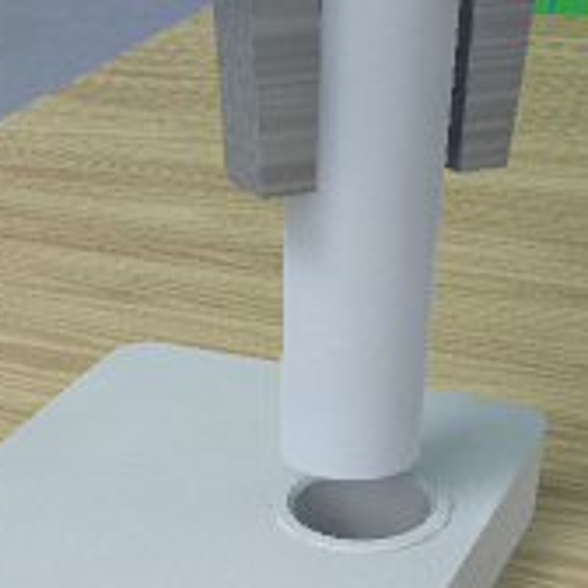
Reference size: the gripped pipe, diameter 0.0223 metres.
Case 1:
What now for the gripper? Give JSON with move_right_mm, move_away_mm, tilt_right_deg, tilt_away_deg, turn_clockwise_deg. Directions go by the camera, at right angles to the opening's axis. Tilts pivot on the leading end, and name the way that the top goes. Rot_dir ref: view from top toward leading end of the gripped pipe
{"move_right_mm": 2.2, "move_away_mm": -2.3, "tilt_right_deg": -1, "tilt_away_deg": -5, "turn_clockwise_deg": 0}
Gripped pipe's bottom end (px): x=350, y=450
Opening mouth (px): x=362, y=499
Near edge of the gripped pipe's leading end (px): x=348, y=480
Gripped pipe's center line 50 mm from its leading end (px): x=368, y=94
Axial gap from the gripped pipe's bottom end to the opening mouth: 7.5 mm
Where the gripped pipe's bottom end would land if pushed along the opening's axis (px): x=348, y=492
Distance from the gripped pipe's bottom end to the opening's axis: 3.2 mm
